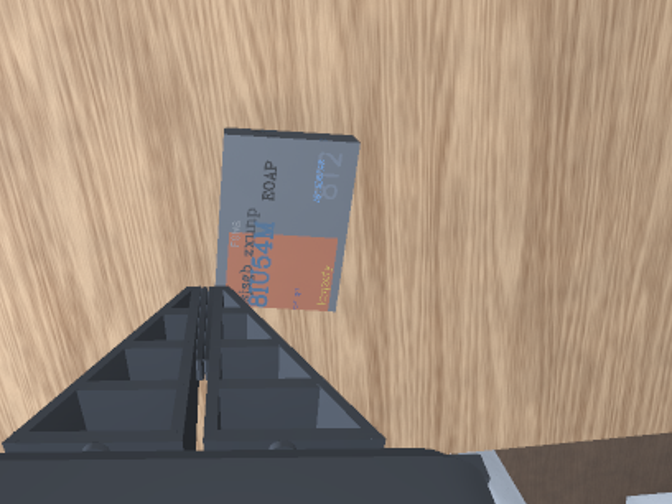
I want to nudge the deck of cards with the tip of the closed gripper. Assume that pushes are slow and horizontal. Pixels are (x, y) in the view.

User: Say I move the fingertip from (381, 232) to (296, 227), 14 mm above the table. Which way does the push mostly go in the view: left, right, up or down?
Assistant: left

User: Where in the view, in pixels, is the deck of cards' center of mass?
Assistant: (281, 222)

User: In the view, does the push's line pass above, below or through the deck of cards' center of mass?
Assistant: Through it

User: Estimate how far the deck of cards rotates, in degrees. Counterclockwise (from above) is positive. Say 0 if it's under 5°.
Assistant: 0
